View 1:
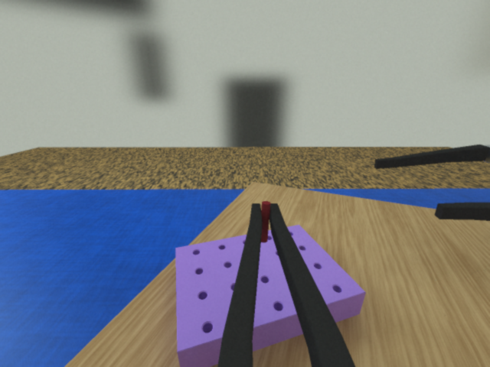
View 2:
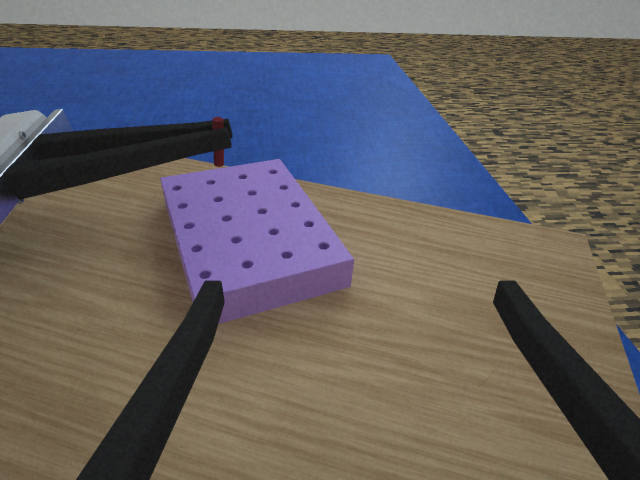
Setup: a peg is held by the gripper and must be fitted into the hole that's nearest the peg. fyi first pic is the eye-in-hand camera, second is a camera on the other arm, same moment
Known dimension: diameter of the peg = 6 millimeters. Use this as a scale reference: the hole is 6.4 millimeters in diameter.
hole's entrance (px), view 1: (265, 279)
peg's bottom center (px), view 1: (263, 240)
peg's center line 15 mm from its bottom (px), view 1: (264, 221)
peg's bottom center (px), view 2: (218, 164)
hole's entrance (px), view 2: (226, 217)
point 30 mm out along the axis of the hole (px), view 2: (222, 178)
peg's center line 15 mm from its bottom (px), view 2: (218, 141)
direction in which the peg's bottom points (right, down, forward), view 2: [-0.13, 0.76, 0.64]
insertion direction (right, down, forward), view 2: [-0.05, 0.78, 0.62]
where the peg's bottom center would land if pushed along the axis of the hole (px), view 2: (224, 215)
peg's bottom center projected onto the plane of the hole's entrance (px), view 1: (261, 280)
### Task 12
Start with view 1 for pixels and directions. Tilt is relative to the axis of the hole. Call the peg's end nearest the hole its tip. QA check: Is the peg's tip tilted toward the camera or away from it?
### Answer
The tip is tilted 5° toward the camera.
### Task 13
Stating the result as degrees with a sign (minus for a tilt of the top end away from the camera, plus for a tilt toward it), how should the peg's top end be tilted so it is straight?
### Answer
+5°
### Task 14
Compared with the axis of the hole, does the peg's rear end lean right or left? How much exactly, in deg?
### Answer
2 deg right
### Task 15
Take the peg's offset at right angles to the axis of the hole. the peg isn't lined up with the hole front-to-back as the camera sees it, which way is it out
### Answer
forward, toward the camera
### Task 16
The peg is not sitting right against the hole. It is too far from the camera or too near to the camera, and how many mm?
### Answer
Too near to the camera, by 2 mm.
